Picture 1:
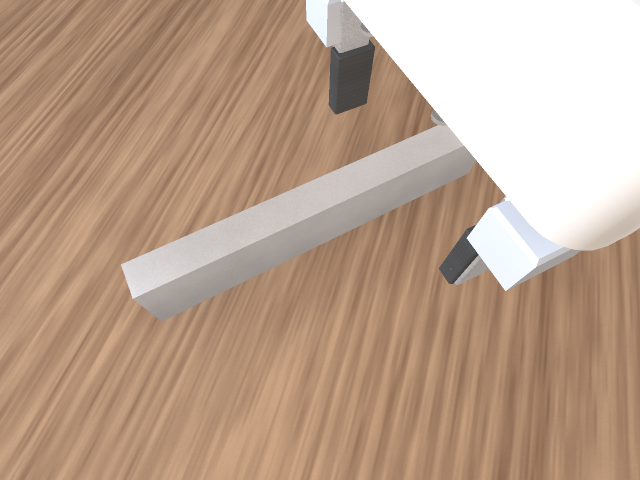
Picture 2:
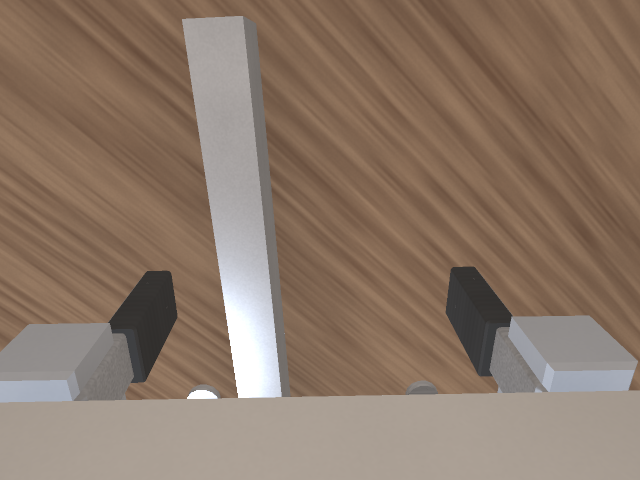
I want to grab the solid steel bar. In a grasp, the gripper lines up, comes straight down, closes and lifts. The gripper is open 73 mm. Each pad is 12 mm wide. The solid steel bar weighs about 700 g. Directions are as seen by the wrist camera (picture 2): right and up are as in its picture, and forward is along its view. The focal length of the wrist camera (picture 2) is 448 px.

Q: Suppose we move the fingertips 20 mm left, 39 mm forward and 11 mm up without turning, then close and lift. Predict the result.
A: It's held firmly, and lifts cleanly.
